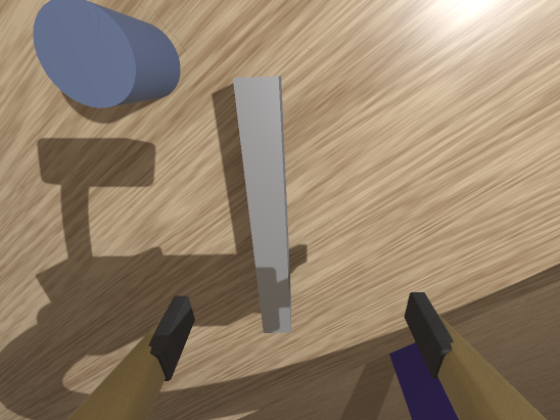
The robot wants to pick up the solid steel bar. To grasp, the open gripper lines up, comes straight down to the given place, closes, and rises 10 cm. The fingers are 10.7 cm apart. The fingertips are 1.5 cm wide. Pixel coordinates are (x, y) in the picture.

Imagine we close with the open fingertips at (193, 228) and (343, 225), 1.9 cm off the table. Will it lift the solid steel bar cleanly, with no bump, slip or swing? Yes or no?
Yes
